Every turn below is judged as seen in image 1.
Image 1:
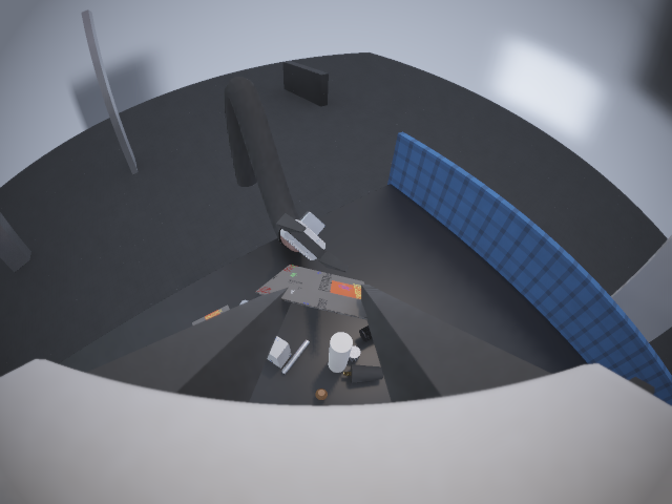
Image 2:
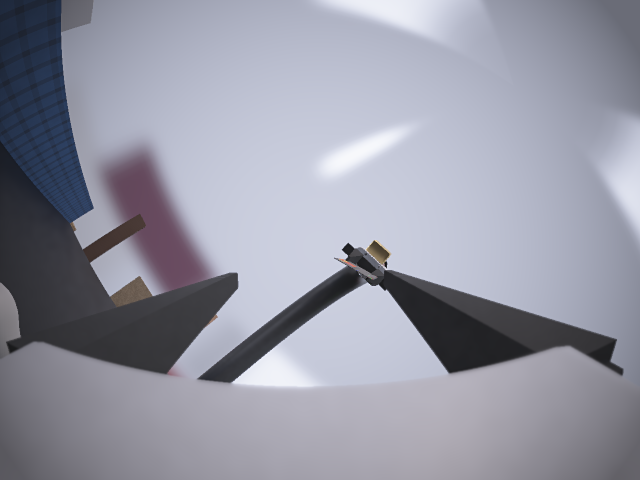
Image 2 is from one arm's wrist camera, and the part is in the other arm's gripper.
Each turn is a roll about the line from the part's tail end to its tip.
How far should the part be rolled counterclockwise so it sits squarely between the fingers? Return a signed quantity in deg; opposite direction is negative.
14
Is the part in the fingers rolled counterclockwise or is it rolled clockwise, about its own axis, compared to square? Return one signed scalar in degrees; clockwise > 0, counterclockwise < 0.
14
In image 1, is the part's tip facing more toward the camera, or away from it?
Away
